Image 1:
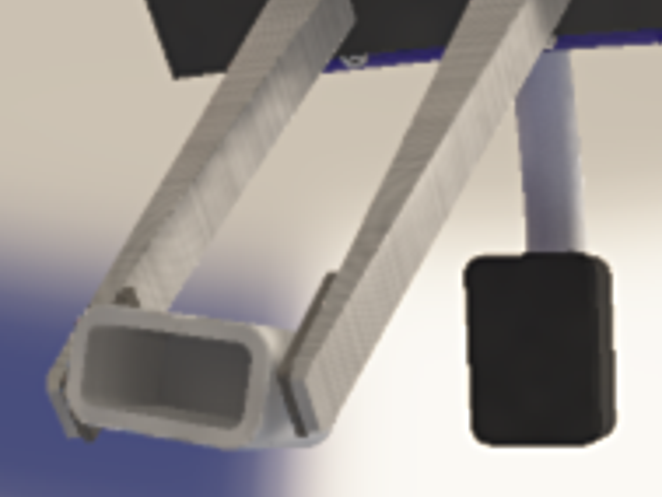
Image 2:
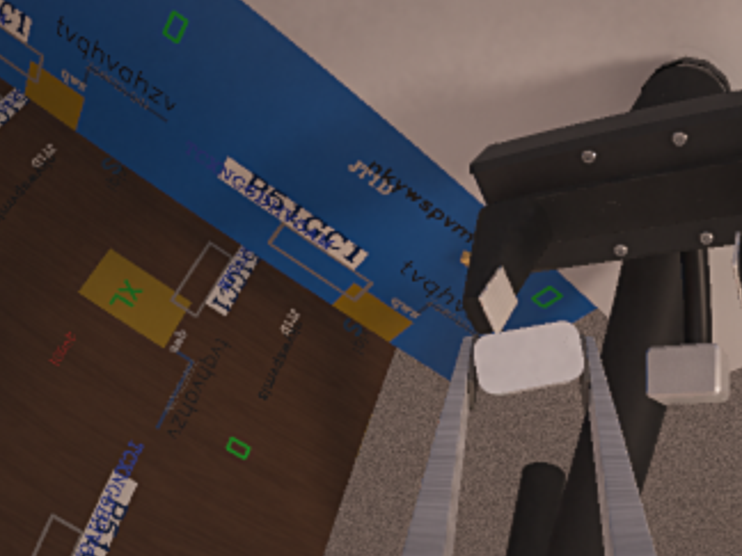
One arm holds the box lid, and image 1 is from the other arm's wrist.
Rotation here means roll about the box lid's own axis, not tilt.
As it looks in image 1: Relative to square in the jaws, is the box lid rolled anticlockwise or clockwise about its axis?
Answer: clockwise
